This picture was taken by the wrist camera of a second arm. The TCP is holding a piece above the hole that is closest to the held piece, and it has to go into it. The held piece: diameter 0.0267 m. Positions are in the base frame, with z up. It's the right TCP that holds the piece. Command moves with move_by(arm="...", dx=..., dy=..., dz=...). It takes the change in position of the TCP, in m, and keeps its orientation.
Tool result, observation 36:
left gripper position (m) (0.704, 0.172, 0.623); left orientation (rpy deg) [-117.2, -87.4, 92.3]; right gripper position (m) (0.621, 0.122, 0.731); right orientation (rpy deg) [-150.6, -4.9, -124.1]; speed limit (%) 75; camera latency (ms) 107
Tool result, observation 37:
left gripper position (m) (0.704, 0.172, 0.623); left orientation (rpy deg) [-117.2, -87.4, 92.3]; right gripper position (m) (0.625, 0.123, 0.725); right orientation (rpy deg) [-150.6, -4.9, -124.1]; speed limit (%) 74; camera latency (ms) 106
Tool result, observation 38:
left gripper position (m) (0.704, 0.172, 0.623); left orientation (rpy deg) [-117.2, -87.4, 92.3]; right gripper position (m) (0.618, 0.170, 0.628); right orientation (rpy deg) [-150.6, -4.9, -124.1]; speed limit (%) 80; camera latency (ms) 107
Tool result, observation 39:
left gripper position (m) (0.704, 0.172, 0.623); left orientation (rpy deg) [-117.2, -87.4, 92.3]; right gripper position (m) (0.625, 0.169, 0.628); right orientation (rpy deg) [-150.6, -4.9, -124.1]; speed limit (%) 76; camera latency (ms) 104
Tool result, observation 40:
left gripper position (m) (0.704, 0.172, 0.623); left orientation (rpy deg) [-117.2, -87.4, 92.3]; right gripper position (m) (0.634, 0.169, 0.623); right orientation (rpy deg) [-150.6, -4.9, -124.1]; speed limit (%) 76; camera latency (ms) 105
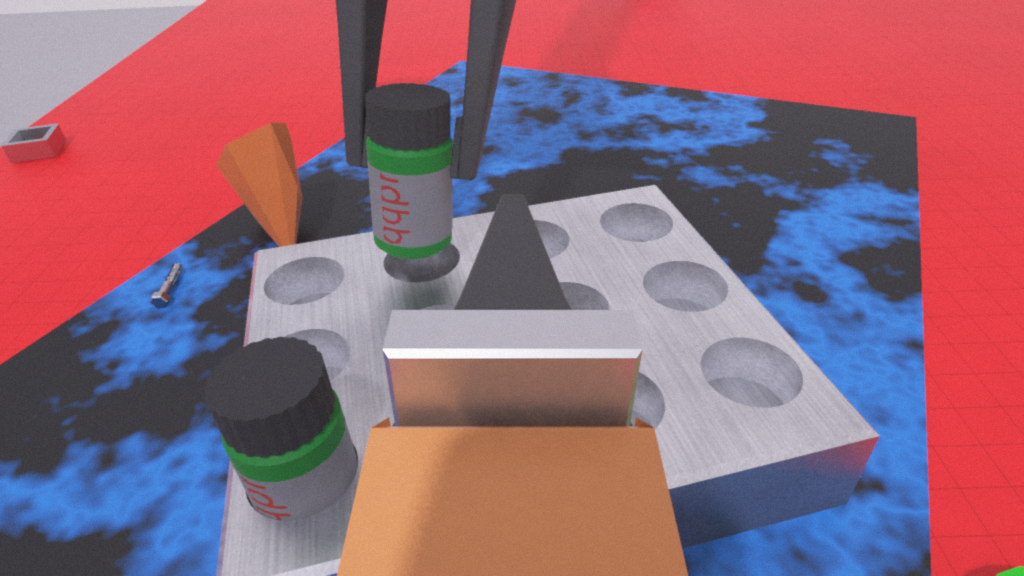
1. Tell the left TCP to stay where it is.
move_by(arm="left", dx=0.000, dy=0.000, dz=0.000)
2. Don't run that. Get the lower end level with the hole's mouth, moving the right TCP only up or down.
move_by(arm="right", dx=0.000, dy=0.000, dz=-0.011)
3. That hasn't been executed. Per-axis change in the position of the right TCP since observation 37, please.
(0.009, 0.046, -0.102)
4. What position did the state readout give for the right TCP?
(0.634, 0.169, 0.623)
